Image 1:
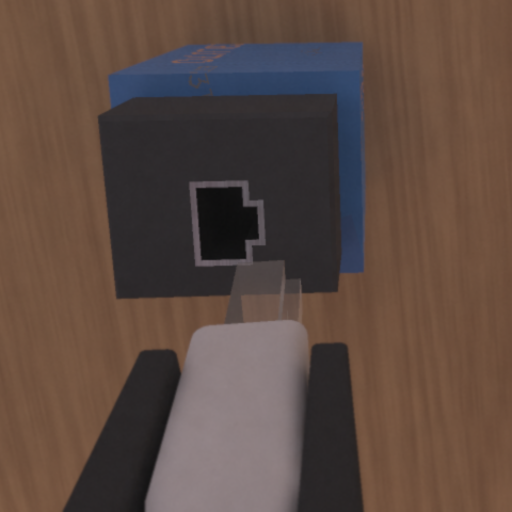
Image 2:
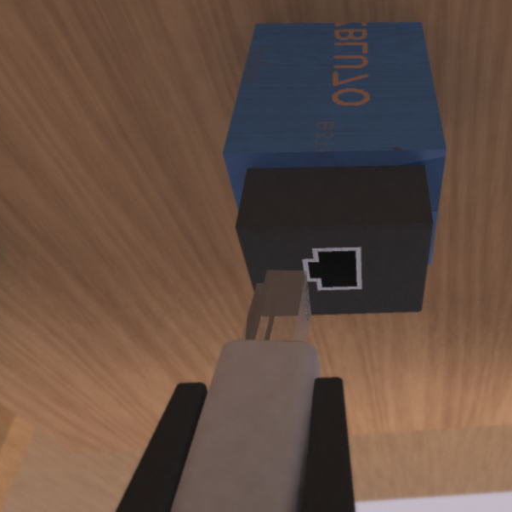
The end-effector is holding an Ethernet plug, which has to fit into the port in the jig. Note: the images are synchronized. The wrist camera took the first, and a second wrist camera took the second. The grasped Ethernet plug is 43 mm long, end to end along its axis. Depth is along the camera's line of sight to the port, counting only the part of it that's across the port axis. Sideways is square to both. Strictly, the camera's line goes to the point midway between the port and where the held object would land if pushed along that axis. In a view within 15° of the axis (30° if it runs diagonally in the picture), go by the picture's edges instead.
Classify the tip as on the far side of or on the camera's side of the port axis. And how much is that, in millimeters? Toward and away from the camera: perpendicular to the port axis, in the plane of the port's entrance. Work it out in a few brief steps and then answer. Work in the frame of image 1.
Image 1: tip at [263, 294], port at [221, 223]
Image 2: tip at [290, 292], port at [338, 269]
Let g be the gap along the axis, d the offset away from image 1's camera, and s the offset to the right in image 1
s ≈ 10.3 mm
In image 1 it looks 5.9 mm out along the axis: 0.42 g + 0.9 d - 0.1 s = 5.9
In image 2 it looks 4.0 mm out along the axis: 0.82 g - 0.53 d - 0.22 s = 4.0
Solving: g = 9.7 mm, d = 3.2 mm
Final answer: 3.2 mm to the far side

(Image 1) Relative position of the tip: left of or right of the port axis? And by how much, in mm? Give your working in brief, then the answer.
Tip at [263, 294], port at [221, 223]
Gap along the axis ≈ 9.8 mm
Pushed straight in, it lands at [273, 265]
Its miss has a component of 64.6 px right
Scale that way ≈ 6.27 px/mm
Offset = 64.6 / 6.27 = 10.3 mm
Final answer: 10.3 mm right

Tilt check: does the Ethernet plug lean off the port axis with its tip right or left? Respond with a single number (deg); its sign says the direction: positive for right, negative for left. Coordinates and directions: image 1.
-7

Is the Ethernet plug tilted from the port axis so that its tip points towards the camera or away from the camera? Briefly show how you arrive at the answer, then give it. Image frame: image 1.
If it were straight, the Ethernet plug would be seen about 29° from end-on
It's seen about 36° from end-on
Its back end leans 36 - 29 = 7° away from the camera, so its tip points towards the camera
Final answer: Towards

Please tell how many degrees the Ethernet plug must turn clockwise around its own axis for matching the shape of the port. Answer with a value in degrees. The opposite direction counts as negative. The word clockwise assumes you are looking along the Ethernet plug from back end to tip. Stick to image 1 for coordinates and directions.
0
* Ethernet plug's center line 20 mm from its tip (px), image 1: [249, 397]
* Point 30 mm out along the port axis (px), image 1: [162, 321]
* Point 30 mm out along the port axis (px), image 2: [335, 425]
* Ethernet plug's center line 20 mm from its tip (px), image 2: [268, 398]
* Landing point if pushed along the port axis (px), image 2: [294, 247]
